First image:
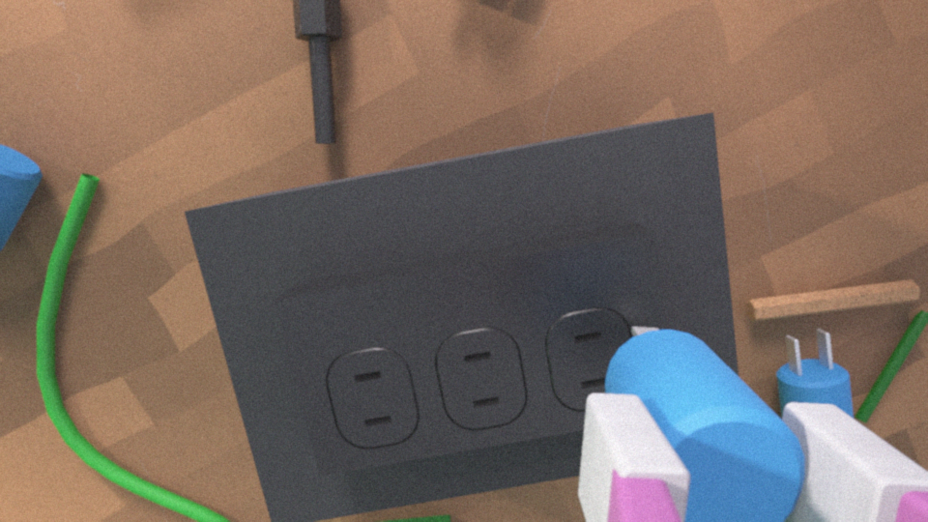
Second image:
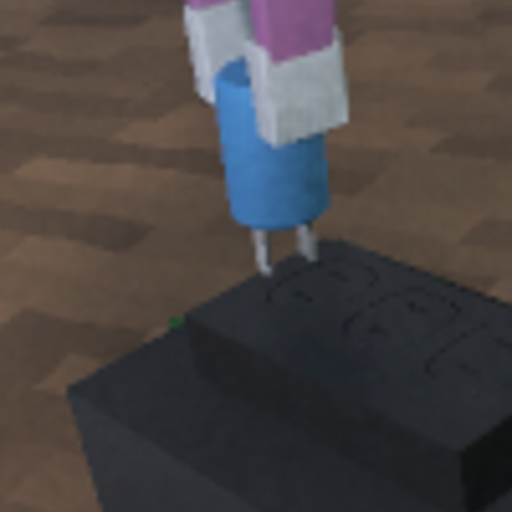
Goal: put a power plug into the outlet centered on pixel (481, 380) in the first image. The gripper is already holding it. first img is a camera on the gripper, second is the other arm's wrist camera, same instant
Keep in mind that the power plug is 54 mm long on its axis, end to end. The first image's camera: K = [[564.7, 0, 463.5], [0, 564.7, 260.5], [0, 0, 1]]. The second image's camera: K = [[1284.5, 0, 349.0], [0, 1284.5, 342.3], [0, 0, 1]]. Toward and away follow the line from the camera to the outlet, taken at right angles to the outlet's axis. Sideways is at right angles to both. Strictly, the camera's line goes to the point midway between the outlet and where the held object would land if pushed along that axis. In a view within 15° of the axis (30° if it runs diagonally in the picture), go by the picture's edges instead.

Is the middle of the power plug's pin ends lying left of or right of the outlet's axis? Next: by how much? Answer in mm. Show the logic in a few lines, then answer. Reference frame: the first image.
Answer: Tip at (641, 353), outlet at (481, 380)
Gap along the axis ≈ 3.4 mm
Pushed straight in, it lands at (637, 348)
Its miss has a component of 153.9 px right
Scale that way ≈ 3.87 px/mm
Offset = 153.9 / 3.87 = 39.8 mm
=> right, 39.8 mm
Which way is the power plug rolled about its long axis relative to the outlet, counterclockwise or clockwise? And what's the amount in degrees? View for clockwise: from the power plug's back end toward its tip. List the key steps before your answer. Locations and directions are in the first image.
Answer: Across its tip, its midline runs from (628, 352) to (653, 354)
Matched to the outlet, that would run from (628, 355) to (653, 351)
So it's rolled about 13° clockwise
=> clockwise, 13°
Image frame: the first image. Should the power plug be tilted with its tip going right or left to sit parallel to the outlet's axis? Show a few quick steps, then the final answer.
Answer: Tip at (641, 353)
50 mm back along its center line: (718, 468)
If it were straight, that would be at (737, 459)
The difference has a component of 20.7 px left
At about 6.14 px/mm, that's 20.7 / 6.14 = 3.4 mm
Its back end leans asin(3.4 / 50) = 4° that way, so its tip points right
=> left
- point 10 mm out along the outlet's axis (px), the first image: (483, 396)
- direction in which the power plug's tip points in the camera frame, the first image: [0.05, -0.22, 0.97]
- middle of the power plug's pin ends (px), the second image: (287, 263)
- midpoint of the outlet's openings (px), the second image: (400, 319)
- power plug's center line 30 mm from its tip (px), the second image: (275, 161)
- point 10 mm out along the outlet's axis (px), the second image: (395, 284)
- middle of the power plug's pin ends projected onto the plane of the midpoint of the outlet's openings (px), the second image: (289, 275)
